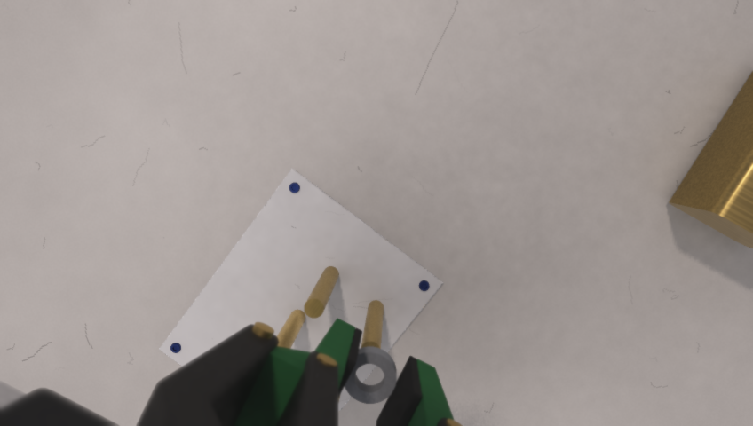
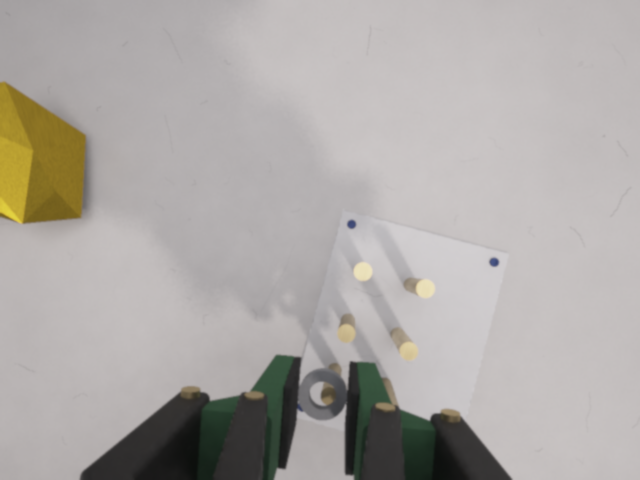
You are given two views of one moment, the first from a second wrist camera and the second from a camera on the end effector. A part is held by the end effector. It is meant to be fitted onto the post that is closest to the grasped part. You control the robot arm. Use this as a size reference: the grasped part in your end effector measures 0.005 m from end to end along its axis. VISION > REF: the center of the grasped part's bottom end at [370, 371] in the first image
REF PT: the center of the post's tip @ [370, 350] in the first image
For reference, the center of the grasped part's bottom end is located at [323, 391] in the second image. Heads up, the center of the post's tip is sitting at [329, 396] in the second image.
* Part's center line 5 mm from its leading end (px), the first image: [369, 378]
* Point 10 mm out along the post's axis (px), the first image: [368, 362]
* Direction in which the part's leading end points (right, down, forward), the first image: [0.05, -0.12, 0.99]
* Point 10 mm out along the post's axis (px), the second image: [327, 403]
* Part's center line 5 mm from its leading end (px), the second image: [322, 395]
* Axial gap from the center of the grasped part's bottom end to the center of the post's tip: 7.6 mm
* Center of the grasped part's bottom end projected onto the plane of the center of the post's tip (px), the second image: [324, 386]
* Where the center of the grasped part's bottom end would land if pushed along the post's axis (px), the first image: [371, 361]
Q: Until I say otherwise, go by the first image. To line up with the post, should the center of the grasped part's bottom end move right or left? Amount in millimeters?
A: Left, 0.8 mm
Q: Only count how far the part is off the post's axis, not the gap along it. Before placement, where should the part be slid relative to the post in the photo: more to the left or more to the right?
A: It should be slid more to the left.
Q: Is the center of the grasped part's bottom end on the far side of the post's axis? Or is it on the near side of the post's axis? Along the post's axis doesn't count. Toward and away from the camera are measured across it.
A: Far side
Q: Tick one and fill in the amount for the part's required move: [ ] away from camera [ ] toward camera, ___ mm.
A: Toward camera, 3.6 mm
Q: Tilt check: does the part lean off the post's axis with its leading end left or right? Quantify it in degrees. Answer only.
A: 0.0 degrees
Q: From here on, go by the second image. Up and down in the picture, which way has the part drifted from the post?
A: Up
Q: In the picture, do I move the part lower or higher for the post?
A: Move it lower in the picture.
